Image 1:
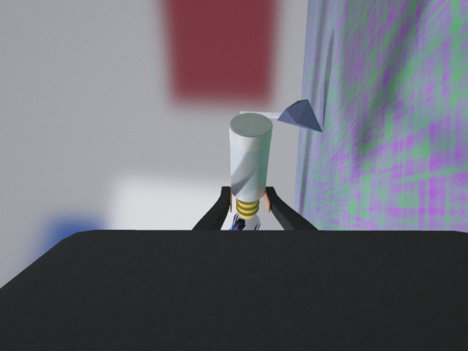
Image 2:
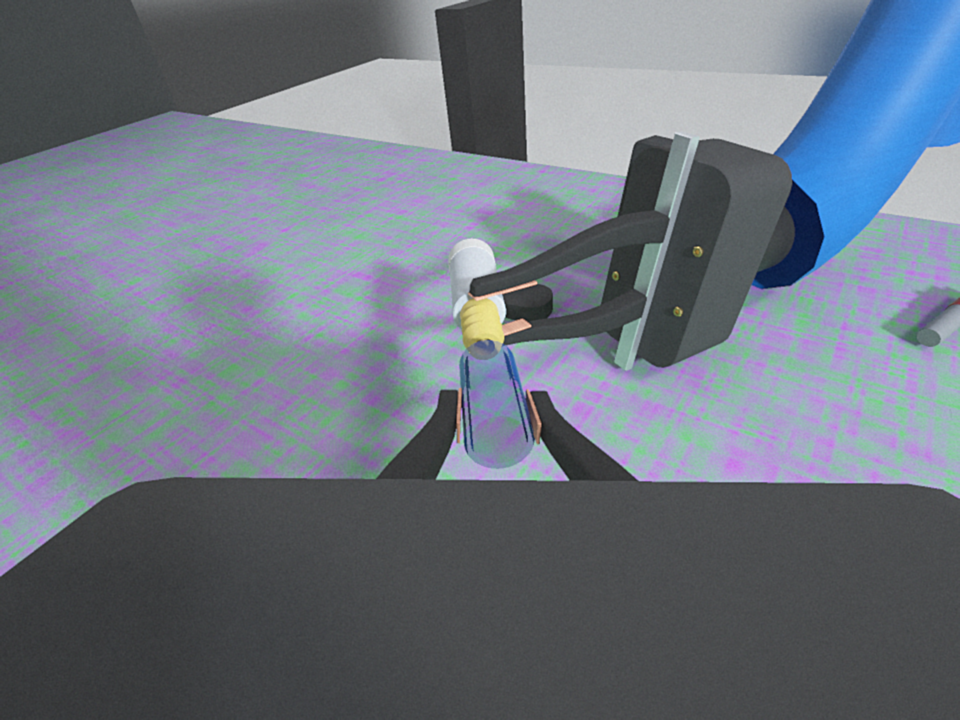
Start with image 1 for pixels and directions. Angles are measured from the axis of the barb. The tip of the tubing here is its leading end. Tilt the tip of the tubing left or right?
Left
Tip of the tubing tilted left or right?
Right
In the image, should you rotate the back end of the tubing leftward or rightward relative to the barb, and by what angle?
Rightward, 9.9°
